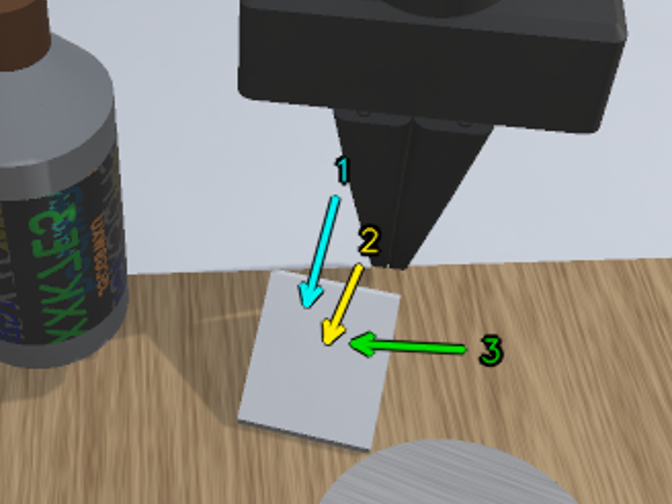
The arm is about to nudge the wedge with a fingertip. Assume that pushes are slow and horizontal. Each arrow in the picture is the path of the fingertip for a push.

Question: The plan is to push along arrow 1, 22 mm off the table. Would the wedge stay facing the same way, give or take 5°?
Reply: No.
